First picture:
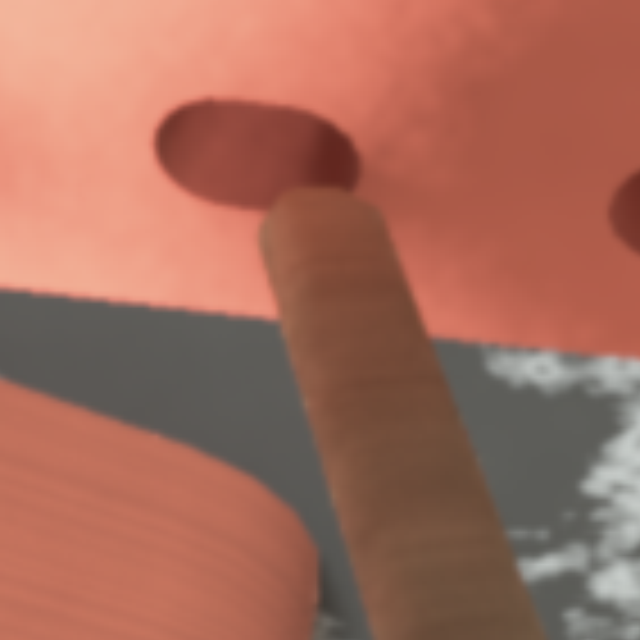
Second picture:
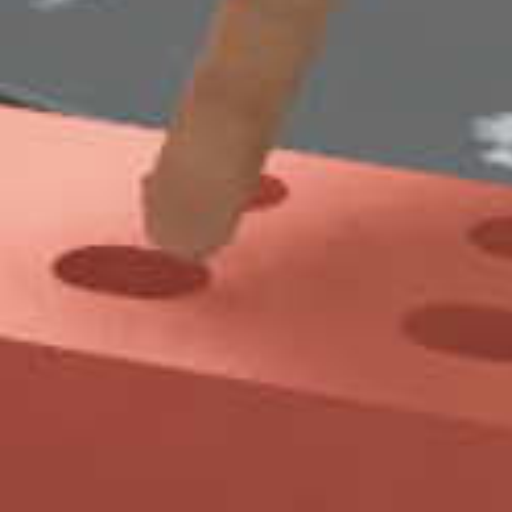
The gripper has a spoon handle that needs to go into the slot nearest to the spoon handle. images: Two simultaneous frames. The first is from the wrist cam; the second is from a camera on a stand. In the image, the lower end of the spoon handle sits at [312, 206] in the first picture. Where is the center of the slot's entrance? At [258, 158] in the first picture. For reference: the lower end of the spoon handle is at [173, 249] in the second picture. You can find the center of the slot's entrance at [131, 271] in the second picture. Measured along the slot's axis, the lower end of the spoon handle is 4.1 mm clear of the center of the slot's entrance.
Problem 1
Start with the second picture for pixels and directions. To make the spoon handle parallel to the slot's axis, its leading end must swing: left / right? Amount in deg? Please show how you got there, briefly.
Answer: Leading end at [173, 249]
20 mm back along its center line: [240, 90]
If it were straight, that would be at [177, 81]
The difference has a component of 62.9 px right
At about 8.95 px/mm, that's 62.9 / 8.95 = 7.0 mm
Its rear end leans asin(7.0 / 20) = 20° that way, so its leading end points left
Final answer: Right, 20°

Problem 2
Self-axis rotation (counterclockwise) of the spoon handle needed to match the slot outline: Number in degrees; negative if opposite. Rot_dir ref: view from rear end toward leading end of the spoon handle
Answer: 3

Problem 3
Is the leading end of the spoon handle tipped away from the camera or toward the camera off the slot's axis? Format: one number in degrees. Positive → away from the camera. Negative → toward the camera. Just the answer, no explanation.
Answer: -4

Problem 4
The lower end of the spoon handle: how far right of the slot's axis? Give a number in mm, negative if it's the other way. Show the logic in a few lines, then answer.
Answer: Leading end at [173, 249], slot at [131, 271]
Gap along the axis ≈ 4.1 mm
Pushed straight in, it lands at [173, 282]
Its miss has a component of 41.9 px right
Scale that way ≈ 8.66 px/mm
Offset = 41.9 / 8.66 = 4.8 mm
Final answer: 4.8

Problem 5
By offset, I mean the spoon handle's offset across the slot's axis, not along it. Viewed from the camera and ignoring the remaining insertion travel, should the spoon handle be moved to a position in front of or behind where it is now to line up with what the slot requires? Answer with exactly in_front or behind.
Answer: behind

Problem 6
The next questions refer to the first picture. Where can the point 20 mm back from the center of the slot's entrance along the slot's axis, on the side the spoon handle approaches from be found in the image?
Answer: [223, 325]

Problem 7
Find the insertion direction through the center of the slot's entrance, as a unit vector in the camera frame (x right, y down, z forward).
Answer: [-0.01, -0.74, 0.67]

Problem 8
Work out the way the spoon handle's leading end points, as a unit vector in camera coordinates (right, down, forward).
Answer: [-0.35, -0.61, 0.71]

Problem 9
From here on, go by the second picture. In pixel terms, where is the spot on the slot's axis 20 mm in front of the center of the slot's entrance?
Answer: [133, 106]

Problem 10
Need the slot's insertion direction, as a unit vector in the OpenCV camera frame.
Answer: [-0.05, 0.88, 0.47]

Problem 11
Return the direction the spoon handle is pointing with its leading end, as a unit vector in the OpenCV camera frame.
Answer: [-0.39, 0.85, 0.36]

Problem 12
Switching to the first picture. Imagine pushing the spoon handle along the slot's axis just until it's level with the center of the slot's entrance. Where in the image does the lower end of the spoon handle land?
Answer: [318, 174]

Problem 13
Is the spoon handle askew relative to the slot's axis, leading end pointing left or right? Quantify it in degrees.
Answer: Left, 17°

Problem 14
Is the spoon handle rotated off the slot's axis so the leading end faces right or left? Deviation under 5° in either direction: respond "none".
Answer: Left
